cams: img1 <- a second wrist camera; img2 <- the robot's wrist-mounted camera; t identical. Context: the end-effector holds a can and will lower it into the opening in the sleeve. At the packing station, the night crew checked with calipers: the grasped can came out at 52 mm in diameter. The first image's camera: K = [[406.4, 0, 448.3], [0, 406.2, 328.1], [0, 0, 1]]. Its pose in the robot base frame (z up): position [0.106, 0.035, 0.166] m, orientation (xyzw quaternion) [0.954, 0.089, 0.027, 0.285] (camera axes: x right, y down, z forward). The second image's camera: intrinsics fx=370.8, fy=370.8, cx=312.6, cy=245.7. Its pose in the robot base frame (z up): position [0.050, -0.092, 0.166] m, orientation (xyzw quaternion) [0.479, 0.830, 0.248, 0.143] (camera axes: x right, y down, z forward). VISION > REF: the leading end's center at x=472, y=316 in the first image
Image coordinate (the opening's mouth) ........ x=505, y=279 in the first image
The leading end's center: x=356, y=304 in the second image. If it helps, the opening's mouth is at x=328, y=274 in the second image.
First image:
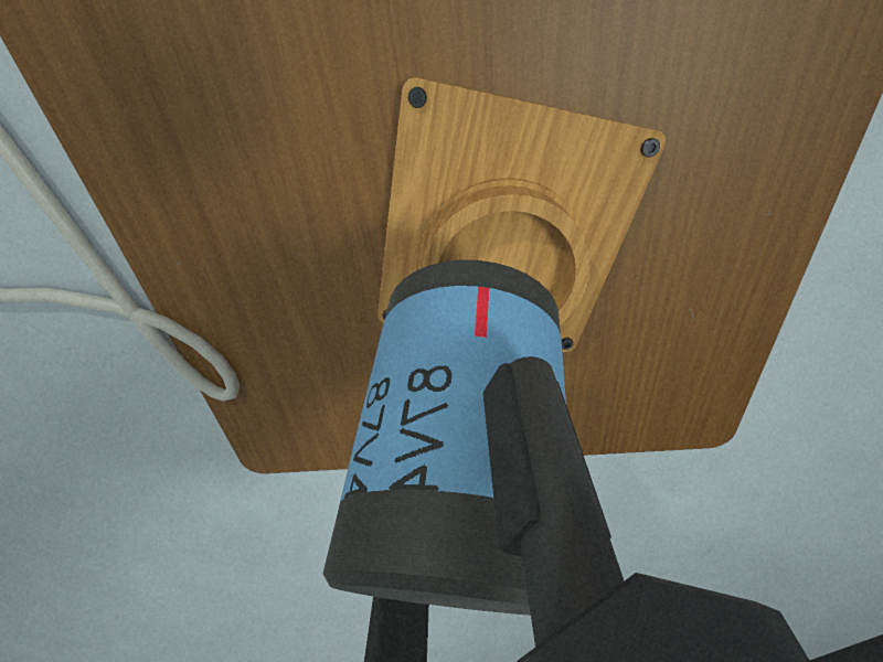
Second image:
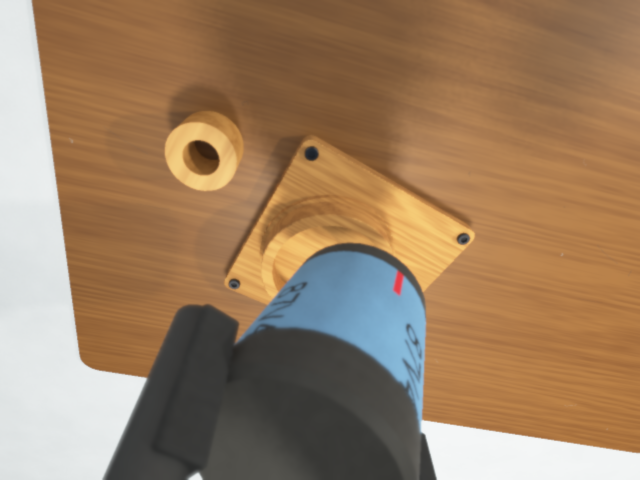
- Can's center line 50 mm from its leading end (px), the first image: x=458, y=480
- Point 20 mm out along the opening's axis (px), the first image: x=512, y=305
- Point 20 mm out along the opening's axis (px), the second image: x=329, y=301
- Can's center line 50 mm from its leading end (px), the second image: x=320, y=393
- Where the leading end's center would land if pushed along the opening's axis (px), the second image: x=348, y=253
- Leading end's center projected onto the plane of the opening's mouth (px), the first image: x=468, y=268

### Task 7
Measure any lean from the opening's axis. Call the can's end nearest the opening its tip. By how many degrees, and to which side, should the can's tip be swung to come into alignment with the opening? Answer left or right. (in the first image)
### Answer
10 degrees, left

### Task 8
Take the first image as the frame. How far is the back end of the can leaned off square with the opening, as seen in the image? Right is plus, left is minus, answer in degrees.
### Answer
-10°

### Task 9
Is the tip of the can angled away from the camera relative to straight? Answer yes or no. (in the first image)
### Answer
no

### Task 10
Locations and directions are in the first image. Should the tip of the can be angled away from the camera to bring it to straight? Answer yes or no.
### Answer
yes

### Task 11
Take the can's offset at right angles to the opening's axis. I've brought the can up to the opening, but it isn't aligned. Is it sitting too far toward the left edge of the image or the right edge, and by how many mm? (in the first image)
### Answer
The left edge, 13.3 mm

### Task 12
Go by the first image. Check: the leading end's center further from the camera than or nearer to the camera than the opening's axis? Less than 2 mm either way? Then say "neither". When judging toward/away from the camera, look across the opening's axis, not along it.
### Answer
Nearer

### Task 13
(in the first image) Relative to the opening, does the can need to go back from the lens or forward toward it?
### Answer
Back from the lens, 7.8 mm.

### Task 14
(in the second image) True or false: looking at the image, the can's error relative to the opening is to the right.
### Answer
True
